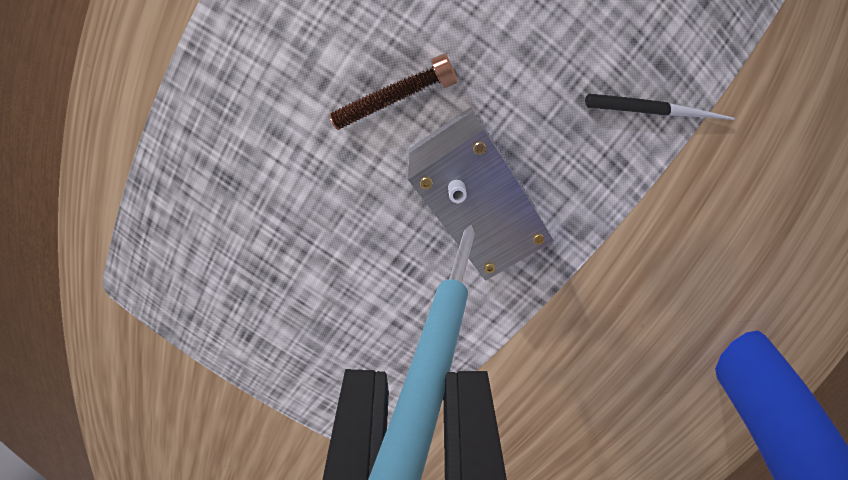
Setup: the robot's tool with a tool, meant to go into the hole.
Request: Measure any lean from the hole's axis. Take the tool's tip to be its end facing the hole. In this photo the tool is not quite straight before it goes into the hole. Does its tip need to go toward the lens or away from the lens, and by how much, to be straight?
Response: Toward the lens, 3.6°
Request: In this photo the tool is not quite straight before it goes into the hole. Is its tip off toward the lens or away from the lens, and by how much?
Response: Away from the lens, 3.6°
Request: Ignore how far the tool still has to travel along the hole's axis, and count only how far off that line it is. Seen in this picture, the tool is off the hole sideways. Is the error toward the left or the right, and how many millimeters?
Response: Toward the right, 2.2 mm
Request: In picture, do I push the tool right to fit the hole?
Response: No
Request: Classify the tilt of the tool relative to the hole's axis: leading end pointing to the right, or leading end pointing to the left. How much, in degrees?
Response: 12.5° right
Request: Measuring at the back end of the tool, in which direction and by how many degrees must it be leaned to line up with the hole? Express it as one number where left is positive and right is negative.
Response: -12.5°
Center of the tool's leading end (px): (471, 225)
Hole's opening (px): (458, 195)
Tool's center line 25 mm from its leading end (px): (460, 264)
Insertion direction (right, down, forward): [0.01, -0.47, 0.88]
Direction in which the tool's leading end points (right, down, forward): [0.23, -0.45, 0.86]
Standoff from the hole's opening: 27.8 mm
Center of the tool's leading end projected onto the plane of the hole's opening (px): (463, 193)
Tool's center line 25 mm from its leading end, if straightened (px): (480, 266)
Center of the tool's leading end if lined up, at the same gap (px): (464, 227)
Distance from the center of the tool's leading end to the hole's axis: 2.2 mm
